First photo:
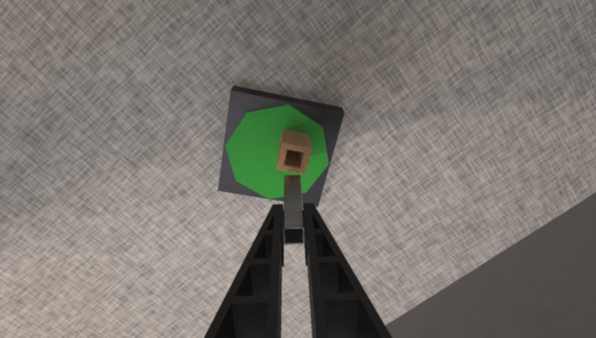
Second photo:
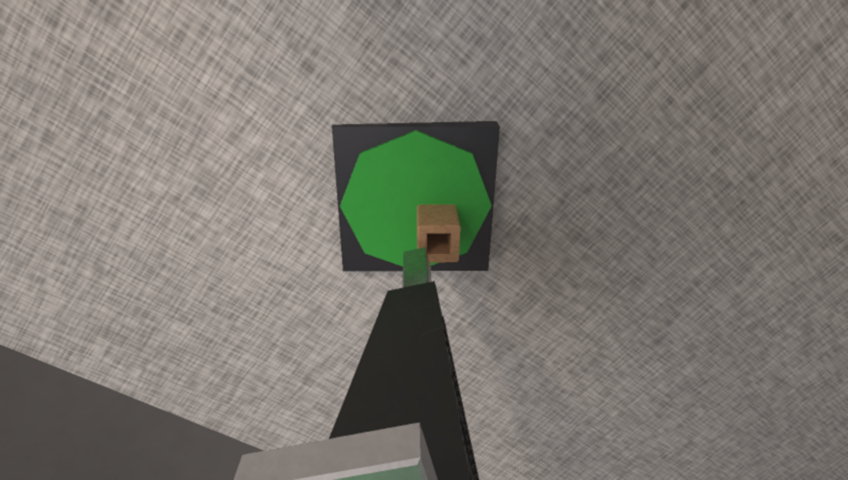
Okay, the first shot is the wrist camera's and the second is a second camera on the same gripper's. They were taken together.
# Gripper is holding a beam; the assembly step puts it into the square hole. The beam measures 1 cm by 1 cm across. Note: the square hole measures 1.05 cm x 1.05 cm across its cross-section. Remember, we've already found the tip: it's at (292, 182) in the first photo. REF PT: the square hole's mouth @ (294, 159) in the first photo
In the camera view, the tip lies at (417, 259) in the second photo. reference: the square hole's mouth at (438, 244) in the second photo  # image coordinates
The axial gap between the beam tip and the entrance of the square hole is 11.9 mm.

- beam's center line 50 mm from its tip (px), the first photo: (293, 233)
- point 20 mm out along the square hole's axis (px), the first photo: (295, 174)
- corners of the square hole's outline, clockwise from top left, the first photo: (287, 149), (304, 152), (300, 167), (284, 165)
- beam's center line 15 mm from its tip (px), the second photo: (417, 277)
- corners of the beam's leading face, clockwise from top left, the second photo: (402, 251), (425, 246), (430, 266), (408, 271)
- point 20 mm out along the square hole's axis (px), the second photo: (441, 267)
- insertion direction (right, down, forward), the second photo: [-0.03, -0.46, 0.89]
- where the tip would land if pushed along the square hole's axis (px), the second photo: (416, 246)
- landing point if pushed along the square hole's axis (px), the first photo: (292, 173)
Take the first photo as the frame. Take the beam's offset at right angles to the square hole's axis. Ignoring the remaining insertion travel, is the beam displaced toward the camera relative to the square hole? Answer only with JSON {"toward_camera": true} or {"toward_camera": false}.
{"toward_camera": false}
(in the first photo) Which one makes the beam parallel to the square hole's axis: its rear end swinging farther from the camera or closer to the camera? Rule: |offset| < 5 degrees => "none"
none
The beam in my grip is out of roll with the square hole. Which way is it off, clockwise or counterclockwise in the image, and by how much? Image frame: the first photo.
Counterclockwise, by 13°.
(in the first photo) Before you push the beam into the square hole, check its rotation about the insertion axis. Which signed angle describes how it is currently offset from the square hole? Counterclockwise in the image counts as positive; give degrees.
+13°
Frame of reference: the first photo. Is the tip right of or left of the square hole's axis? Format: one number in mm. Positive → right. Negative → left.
-1.7
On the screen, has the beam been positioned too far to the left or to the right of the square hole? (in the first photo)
It has been positioned too far to the left.
